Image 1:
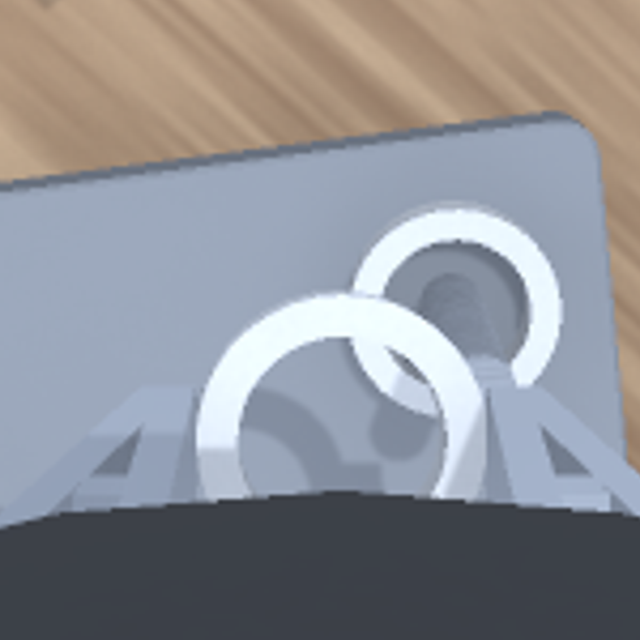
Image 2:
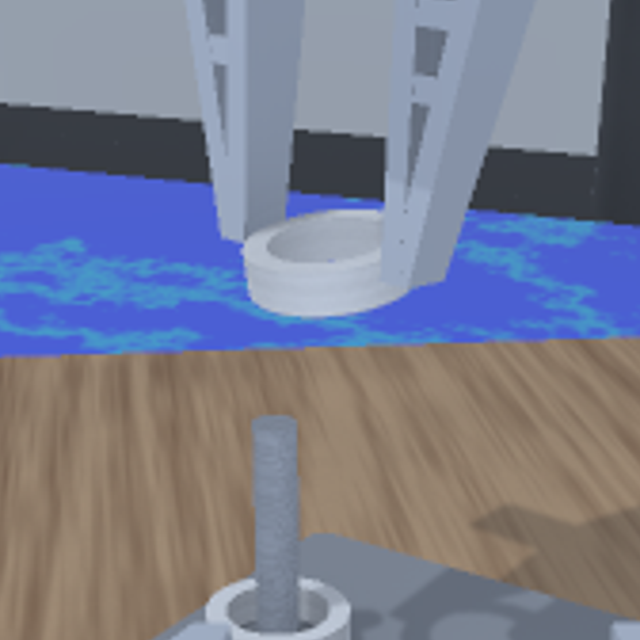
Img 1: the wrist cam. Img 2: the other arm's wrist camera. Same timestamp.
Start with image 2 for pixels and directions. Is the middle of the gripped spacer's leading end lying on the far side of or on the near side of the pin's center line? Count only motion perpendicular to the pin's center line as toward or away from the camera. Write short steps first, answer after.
Image 2: leading end at [334, 283], pin at [274, 422]
Image 1: leading end at [337, 431], pin at [480, 390]
Let g be the gap along the axis, d the offset away from image 2's camera, and s the offset to the right in image 2
s ≈ 8.1 mm
In image 2 it looks 17.5 mm out along the axis: 0.93 g + 0.37 d - 0.01 s = 17.5
In image 1 it looks -0.5 mm out along the axis: 0.27 g + 0.9 d + 0.35 s = -0.5
Solving: g = 23.1 mm, d = -10.6 mm
=> Near side
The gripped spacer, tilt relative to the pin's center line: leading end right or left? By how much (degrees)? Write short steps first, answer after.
Leading end at [334, 283]
10 mm back along its center line: [324, 206]
If it were straight, that would be at [335, 203]
The difference has a component of 10.6 px left
At about 8.1 px/mm, that's 10.6 / 8.1 = 1.3 mm
Its tail end leans asin(1.3 / 10) = 7° that way, so its leading end points right
=> 7° right
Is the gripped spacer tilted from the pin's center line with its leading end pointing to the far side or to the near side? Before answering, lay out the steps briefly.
Leading end at [334, 283]
10 mm back along its center line: [324, 206]
If it were straight, that would be at [335, 203]
The difference has a component of 1.7 px to the near side
At about 1.96 px/mm, that's 1.7 / 1.96 = 0.9 mm
Its tail end leans asin(0.9 / 10) = 5° that way, so its leading end points to the far side
=> Far side
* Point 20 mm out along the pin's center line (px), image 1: [502, 454]
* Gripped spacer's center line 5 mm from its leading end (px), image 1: [342, 440]
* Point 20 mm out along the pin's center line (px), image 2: [272, 282]
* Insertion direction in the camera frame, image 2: [-0.04, 0.86, 0.51]
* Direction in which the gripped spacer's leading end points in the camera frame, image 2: [0.09, 0.81, 0.58]
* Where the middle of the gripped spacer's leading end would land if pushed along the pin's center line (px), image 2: [333, 452]
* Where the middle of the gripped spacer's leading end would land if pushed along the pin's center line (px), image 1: [332, 359]
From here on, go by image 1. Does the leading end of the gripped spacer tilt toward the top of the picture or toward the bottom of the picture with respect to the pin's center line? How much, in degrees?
9° down
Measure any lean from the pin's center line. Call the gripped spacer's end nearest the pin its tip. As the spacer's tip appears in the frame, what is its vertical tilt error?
Tip tilted down
